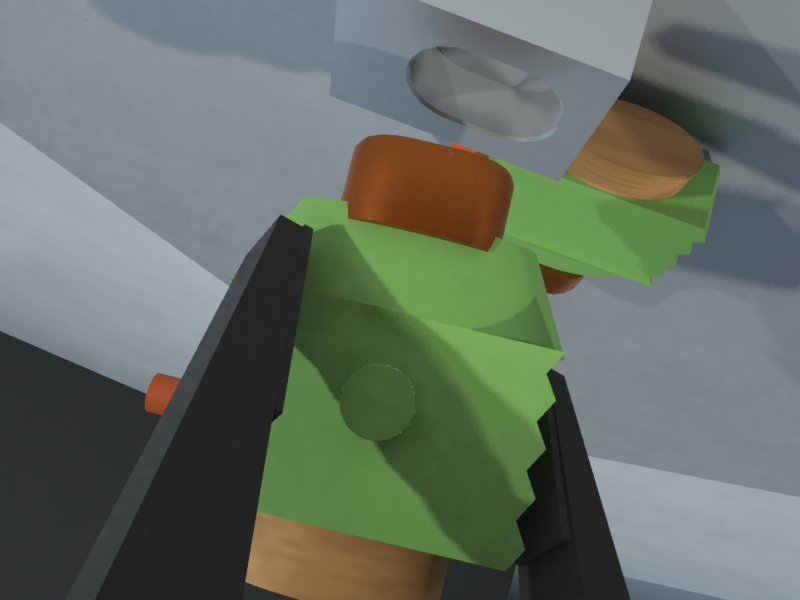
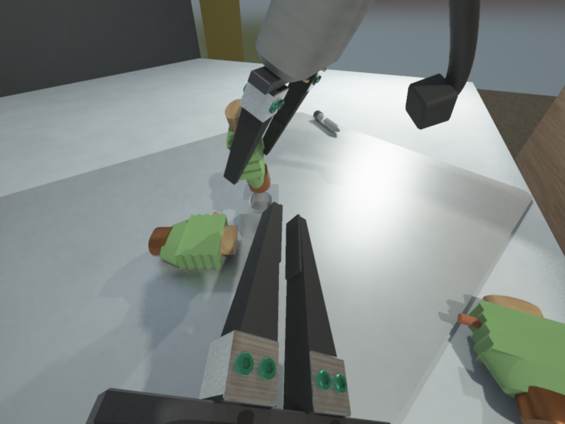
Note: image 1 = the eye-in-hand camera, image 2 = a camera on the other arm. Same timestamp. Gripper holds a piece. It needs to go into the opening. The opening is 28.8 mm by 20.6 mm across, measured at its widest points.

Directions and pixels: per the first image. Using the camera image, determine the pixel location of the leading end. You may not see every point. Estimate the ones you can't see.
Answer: (435, 163)
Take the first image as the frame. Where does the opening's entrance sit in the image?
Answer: (483, 97)
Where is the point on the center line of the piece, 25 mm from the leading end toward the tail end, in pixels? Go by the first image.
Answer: (402, 301)
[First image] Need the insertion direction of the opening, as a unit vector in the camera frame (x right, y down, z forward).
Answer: [0.32, -0.89, 0.34]
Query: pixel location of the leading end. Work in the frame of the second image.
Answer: (260, 183)
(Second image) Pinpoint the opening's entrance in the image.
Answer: (260, 200)
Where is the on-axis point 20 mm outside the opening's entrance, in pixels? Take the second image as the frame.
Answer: (259, 183)
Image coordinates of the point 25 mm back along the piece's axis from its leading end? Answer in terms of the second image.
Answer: (253, 162)
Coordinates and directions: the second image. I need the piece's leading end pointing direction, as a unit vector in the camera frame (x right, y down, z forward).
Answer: [0.19, 0.68, 0.71]
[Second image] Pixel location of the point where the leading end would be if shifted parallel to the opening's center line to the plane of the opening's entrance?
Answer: (261, 197)
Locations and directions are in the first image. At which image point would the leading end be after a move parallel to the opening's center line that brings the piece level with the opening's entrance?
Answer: (463, 87)
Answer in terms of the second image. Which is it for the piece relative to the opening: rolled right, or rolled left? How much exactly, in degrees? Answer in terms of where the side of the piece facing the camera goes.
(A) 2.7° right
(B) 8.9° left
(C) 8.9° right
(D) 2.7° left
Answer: A
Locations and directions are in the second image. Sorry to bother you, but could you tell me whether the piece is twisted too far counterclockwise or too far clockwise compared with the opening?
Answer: Counterclockwise
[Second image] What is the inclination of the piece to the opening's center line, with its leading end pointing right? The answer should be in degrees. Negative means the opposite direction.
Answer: 11.5
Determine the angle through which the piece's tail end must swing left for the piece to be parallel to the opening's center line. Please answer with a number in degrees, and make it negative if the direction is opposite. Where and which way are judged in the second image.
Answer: -11.5
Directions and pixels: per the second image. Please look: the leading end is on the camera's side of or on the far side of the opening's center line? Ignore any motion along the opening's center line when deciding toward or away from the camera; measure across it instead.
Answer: far side
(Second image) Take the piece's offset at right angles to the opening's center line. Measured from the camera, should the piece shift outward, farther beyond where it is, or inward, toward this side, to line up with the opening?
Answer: Inward
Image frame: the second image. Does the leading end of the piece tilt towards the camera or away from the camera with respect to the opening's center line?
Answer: away
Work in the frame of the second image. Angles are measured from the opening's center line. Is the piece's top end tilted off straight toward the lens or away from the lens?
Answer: Toward the lens, 5.6 degrees.
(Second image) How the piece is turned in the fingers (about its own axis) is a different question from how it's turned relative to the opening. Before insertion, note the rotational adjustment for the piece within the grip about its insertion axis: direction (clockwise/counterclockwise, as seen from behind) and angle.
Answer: Clockwise, 27.1°
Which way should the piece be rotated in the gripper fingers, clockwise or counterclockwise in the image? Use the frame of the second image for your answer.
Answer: Clockwise
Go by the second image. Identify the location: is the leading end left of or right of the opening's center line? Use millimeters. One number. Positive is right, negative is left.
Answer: 1
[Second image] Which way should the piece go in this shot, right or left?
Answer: It should go left.
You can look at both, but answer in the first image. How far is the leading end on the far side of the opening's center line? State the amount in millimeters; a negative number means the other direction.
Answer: 0
